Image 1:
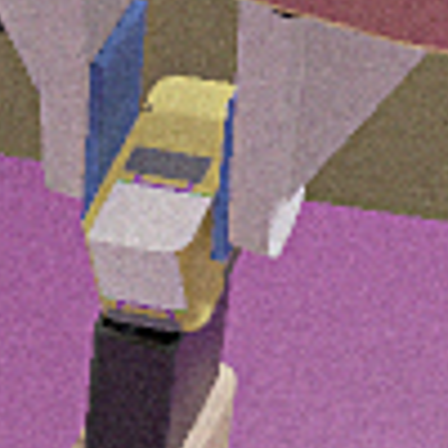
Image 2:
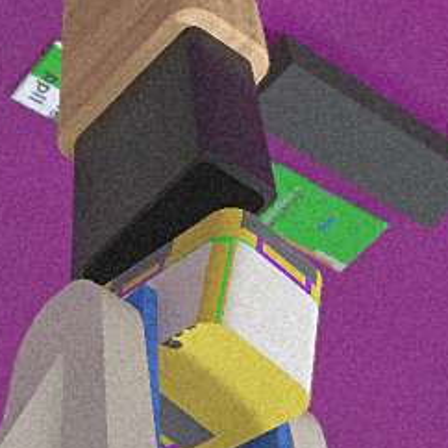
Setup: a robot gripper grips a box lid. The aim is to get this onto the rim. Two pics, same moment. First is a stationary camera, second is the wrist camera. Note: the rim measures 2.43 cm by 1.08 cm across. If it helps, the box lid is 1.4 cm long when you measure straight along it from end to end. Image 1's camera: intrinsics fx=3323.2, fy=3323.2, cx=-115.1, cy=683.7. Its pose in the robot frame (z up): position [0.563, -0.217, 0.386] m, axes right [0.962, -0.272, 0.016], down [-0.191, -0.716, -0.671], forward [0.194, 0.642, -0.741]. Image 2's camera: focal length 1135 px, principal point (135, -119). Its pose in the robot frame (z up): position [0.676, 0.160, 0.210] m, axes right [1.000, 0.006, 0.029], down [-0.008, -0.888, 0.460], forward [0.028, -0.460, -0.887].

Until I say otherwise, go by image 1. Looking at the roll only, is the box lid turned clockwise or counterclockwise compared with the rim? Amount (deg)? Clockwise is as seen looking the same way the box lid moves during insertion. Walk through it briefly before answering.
Across its leading end, its midline runs from (136, 236) to (240, 254)
Matched to the rim, that would run from (135, 237) to (241, 253)
So it's rolled about 2° clockwise
Final answer: clockwise, 2 degrees
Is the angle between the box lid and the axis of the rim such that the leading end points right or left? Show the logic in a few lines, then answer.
Leading end at (188, 245)
10 mm back along its center line: (176, 187)
If it were straight, that would be at (195, 180)
The difference has a component of 18.0 px left
At about 8.49 px/mm, that's 18.0 / 8.49 = 2.1 mm
Its tail end leans asin(2.1 / 10) = 12° that way, so its leading end points right
Final answer: right
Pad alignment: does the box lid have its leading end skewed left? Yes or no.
no
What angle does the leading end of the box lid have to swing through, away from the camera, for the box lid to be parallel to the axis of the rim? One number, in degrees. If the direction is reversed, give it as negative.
-7
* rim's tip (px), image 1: (165, 282)
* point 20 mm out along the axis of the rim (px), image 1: (179, 153)
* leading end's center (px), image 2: (193, 295)
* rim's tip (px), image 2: (172, 239)
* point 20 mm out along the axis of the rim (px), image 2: (184, 398)
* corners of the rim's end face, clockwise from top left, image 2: (64, 282), (207, 146), (283, 194), (140, 324)
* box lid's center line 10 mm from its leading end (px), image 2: (175, 376)
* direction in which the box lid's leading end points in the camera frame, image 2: [0.22, -0.48, 0.85]
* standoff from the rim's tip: 6.6 mm
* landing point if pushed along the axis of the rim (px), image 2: (188, 247)
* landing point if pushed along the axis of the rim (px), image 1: (183, 286)
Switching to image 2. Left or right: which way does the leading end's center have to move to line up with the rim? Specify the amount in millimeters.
left, 1.8 mm
